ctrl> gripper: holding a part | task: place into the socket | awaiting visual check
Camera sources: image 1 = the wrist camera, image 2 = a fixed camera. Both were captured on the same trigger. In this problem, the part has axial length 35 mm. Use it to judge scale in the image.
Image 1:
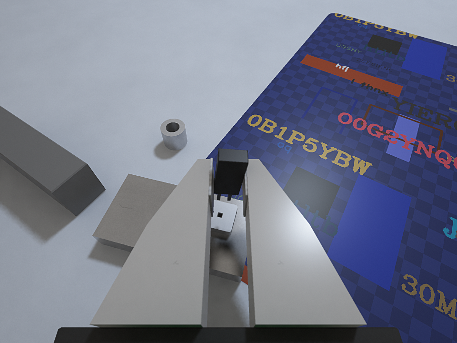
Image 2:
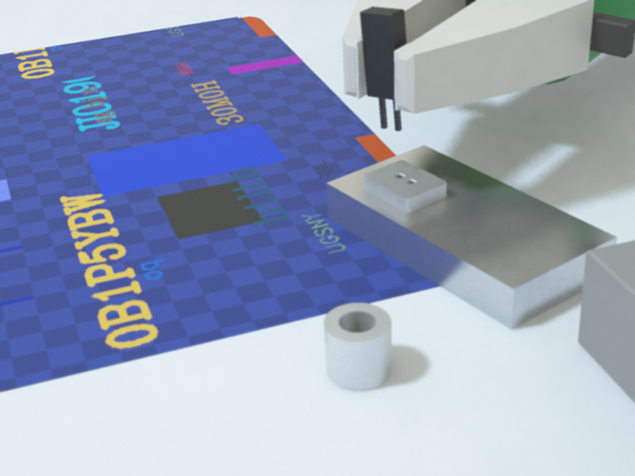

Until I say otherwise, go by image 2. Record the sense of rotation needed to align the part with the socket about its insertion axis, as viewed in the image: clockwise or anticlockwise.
clockwise
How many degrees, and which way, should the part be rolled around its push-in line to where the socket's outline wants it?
14.5° clockwise.
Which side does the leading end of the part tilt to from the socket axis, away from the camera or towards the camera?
towards
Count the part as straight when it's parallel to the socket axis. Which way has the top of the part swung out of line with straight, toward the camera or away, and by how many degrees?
Away from the camera, 4.5°
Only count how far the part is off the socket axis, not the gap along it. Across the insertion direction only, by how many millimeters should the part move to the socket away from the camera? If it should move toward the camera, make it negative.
-2.0 mm
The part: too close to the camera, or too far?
Too far
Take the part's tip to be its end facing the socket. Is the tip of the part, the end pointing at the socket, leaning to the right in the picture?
Yes
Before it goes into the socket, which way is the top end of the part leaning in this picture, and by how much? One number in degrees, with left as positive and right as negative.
3.6°
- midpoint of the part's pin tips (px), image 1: x=223, y=199
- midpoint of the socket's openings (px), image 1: x=215, y=213
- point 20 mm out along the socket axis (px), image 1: x=214, y=195
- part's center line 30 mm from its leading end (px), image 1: x=231, y=163
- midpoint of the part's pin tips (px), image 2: x=391, y=129
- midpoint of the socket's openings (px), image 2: x=404, y=178
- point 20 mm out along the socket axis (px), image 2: x=404, y=117
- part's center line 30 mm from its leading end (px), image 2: x=383, y=29
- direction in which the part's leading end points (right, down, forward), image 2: [0.11, 0.90, 0.43]
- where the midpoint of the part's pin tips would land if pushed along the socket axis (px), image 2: x=392, y=175
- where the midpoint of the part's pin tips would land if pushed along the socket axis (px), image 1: x=223, y=212
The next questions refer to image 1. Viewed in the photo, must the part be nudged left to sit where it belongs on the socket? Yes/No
Yes
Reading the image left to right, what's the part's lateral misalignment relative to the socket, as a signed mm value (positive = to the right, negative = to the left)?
+4.3 mm
